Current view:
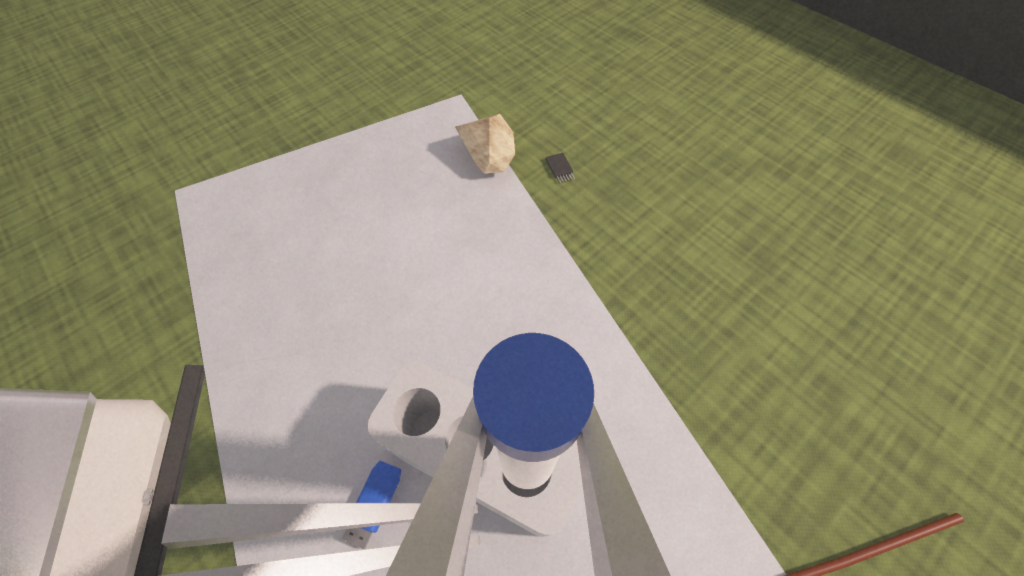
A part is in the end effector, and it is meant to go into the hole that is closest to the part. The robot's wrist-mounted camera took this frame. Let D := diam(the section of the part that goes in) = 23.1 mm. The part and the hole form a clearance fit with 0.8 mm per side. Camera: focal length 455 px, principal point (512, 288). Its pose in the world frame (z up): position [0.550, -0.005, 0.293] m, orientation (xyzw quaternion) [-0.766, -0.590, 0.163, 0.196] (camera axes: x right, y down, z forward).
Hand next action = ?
It's lined up and straight, so slide it straight in.
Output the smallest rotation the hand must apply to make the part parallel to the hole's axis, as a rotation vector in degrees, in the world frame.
[0, 0, 0]
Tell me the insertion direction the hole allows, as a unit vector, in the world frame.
[0.00, 0.00, -1.00]
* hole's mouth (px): (526, 469)
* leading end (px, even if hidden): (527, 460)
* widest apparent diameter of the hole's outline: 55 px
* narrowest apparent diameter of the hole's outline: 51 px
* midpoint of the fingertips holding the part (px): (532, 395)
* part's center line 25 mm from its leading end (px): (528, 450)
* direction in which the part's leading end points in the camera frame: [0.02, 0.49, 0.87]
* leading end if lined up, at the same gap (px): (526, 460)
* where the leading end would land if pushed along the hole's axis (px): (526, 469)
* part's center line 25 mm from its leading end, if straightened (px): (527, 449)
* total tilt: 0 deg
